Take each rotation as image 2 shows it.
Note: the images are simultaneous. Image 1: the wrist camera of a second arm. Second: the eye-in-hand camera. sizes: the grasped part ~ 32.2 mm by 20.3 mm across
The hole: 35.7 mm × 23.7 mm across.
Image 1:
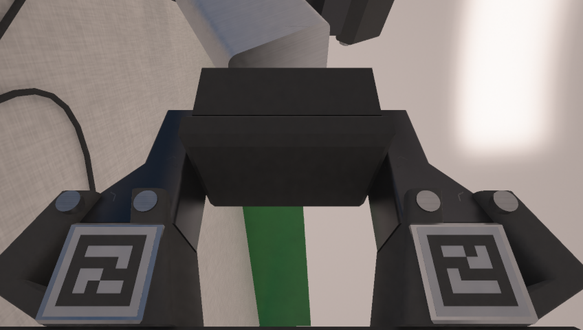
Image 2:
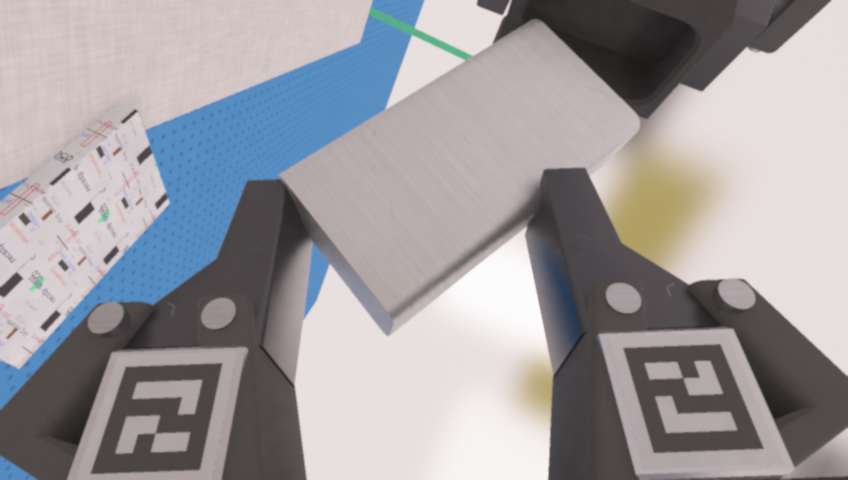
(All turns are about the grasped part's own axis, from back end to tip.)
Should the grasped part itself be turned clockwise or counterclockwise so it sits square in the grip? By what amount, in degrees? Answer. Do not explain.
12° counterclockwise
